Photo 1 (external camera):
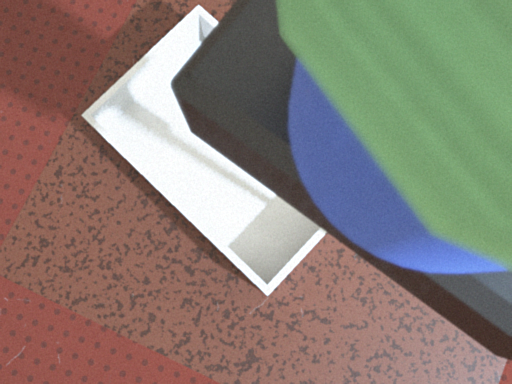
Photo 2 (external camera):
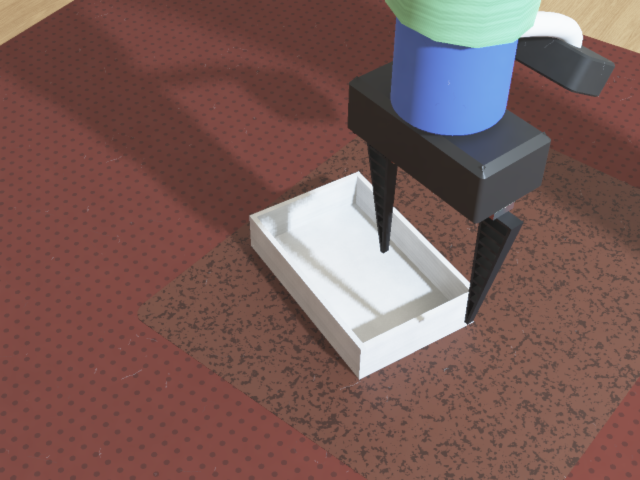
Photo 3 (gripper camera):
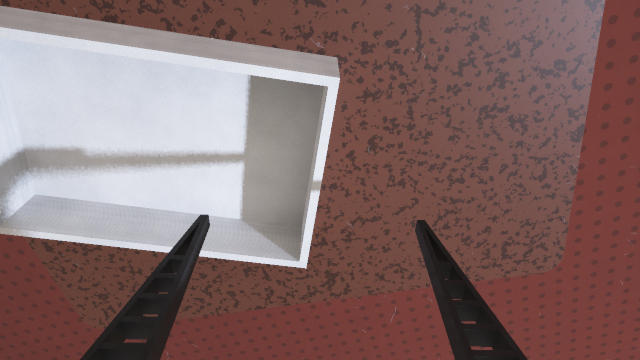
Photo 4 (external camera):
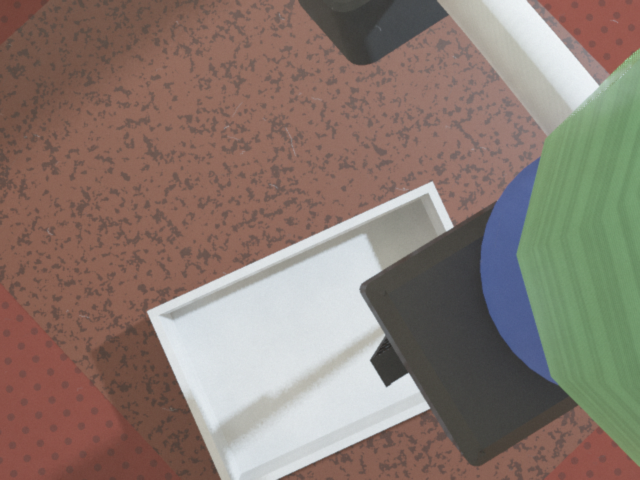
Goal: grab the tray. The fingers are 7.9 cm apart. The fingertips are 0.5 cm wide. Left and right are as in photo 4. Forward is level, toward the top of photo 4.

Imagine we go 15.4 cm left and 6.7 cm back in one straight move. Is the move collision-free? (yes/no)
yes
